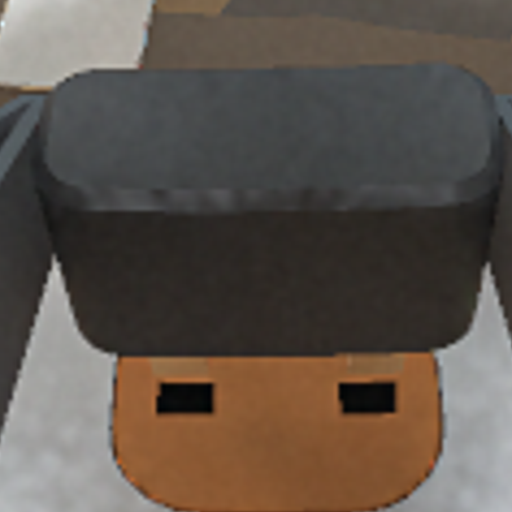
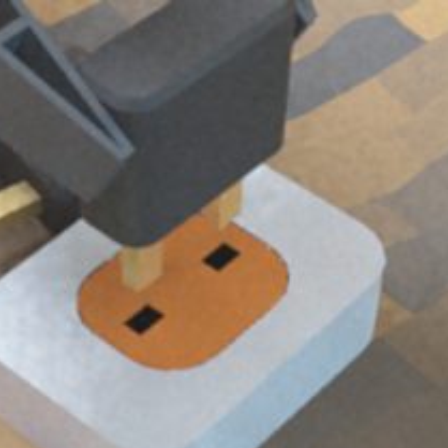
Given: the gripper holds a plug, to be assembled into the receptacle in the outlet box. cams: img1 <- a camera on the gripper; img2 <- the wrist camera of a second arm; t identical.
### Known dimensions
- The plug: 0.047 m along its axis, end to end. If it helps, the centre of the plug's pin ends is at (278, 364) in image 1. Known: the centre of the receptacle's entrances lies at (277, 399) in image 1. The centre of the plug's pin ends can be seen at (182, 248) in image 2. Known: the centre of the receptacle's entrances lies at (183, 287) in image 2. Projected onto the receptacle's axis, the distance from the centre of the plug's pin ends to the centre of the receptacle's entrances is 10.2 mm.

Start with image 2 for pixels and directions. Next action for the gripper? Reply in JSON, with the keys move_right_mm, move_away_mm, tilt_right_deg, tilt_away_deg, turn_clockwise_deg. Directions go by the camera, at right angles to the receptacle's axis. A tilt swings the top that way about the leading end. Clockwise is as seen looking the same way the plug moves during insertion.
{"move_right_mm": 0.1, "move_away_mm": 0.1, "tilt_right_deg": -1, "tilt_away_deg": -1, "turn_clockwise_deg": 0}
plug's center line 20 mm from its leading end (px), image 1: (274, 279)
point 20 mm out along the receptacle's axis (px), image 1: (278, 325)
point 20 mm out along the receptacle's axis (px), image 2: (183, 208)
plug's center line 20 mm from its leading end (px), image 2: (184, 163)
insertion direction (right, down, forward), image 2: [-0.02, 0.57, 0.82]
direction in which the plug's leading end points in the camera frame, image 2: [-0.04, 0.58, 0.81]
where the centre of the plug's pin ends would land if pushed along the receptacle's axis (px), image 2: (182, 288)
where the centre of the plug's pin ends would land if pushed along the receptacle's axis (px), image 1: (277, 399)
